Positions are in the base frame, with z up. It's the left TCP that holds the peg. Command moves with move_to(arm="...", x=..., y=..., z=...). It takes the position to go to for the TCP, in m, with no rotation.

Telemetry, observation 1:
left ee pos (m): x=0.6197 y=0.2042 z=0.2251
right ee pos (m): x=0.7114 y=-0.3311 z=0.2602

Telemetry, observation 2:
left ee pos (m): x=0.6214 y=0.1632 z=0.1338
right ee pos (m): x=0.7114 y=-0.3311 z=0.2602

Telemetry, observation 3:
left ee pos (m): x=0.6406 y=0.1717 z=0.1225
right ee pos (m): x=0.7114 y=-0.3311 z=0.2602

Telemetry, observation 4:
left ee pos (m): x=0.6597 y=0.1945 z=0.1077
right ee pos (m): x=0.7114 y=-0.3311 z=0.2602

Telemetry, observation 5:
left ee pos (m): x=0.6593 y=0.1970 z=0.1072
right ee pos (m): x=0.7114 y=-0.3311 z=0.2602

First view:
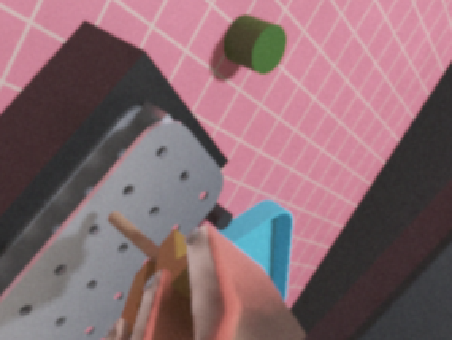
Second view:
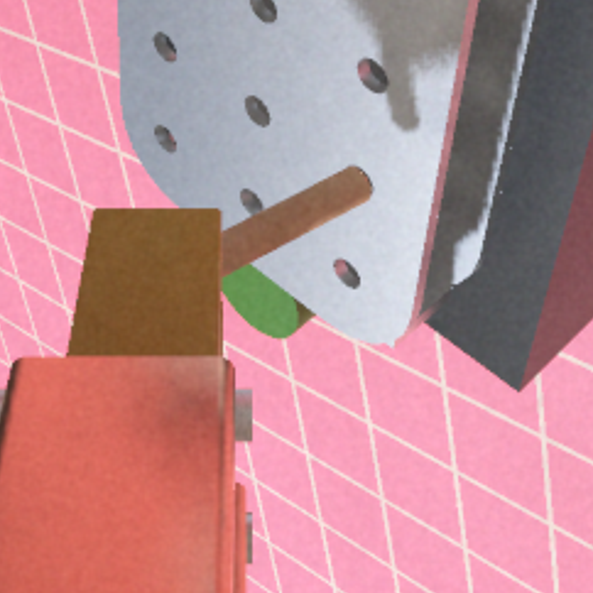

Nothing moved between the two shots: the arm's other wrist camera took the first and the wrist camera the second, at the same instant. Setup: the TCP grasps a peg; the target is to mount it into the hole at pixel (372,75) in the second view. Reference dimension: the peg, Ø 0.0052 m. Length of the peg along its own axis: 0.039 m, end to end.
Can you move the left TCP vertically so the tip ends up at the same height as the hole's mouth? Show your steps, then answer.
Now at x=0.6593 y=0.1970 z=0.1072
Move by x=0.0000 y=0.0000 z=-0.0085
x: 0.6593 + 0.0000 = 0.6593
y: 0.1970 + 0.0000 = 0.1970
z: 0.1072 - 0.0085 = 0.0987
Final answer: move_to(arm="left", x=0.6593, y=0.1970, z=0.0987)
